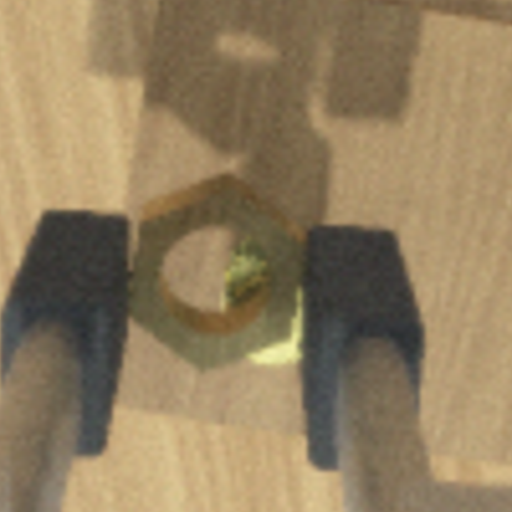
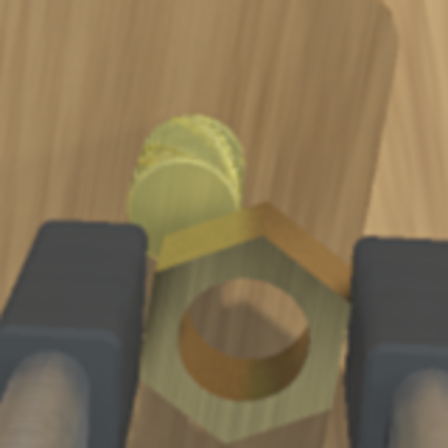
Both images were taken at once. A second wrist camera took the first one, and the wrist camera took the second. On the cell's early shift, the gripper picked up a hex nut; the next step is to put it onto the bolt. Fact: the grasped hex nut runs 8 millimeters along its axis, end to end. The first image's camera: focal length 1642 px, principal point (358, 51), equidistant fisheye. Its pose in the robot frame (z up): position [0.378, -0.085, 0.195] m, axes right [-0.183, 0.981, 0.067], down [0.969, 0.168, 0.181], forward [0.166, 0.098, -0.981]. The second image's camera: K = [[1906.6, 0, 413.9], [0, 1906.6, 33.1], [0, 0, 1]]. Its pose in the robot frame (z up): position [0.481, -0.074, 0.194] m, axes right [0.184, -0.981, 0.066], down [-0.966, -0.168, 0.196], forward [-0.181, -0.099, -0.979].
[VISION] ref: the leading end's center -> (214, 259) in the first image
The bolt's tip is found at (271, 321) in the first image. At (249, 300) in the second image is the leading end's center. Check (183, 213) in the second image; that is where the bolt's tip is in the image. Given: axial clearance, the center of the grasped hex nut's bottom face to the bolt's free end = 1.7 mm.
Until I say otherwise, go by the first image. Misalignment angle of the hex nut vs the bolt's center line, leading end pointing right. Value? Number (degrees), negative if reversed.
-2.1

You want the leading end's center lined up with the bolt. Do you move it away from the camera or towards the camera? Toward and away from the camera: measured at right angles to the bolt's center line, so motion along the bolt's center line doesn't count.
away

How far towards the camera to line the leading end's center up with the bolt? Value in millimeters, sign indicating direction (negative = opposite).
-7
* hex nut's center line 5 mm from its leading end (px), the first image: (215, 272)
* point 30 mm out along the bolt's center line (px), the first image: (277, 441)
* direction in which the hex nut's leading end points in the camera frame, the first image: [-0.10, -0.13, 0.99]
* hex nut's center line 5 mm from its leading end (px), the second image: (246, 323)
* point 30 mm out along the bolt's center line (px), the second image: (160, 337)
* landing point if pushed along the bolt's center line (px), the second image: (250, 294)
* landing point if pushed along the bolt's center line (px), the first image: (215, 254)

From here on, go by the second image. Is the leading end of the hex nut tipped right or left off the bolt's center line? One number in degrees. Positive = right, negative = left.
1.7
